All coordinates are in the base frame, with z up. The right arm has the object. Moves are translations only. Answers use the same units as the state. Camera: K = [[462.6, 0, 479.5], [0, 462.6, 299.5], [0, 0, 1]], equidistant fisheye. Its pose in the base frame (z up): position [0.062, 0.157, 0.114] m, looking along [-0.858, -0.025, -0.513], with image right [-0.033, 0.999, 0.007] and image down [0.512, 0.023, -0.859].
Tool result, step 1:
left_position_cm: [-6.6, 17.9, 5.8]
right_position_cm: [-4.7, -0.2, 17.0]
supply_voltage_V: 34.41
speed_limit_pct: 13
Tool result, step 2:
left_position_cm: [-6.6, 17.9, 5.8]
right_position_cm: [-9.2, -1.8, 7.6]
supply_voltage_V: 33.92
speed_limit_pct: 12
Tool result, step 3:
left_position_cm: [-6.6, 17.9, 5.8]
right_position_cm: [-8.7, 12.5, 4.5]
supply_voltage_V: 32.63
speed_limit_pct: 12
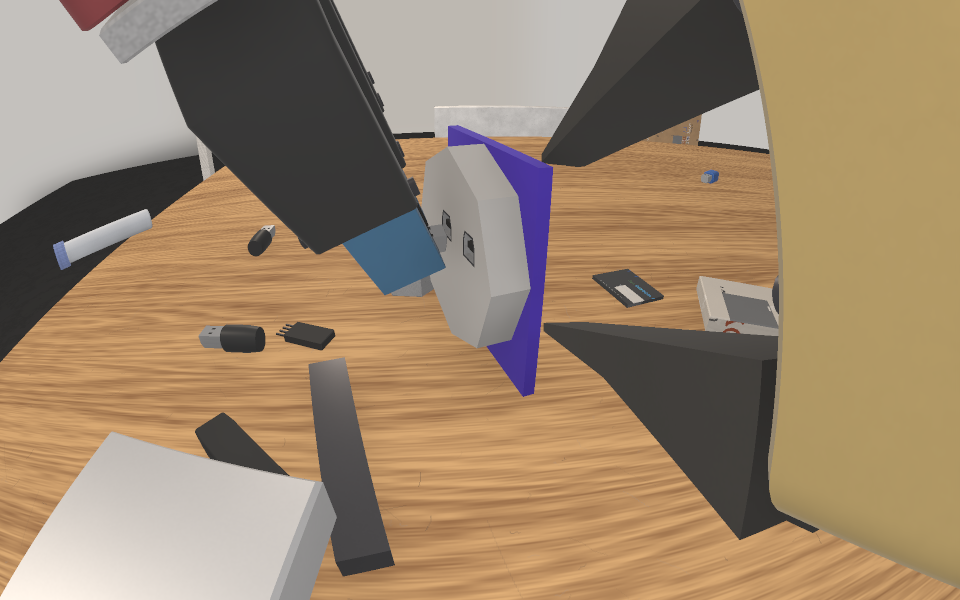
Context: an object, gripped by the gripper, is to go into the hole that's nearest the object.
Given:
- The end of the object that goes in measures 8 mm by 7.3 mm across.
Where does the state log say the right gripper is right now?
[-8.7, 12.5, 4.5]
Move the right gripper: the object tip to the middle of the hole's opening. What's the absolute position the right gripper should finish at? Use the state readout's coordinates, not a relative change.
[-8.8, 12.6, 4.9]
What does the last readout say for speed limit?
12%
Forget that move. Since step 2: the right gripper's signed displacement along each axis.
[0.5, 14.3, -3.1]
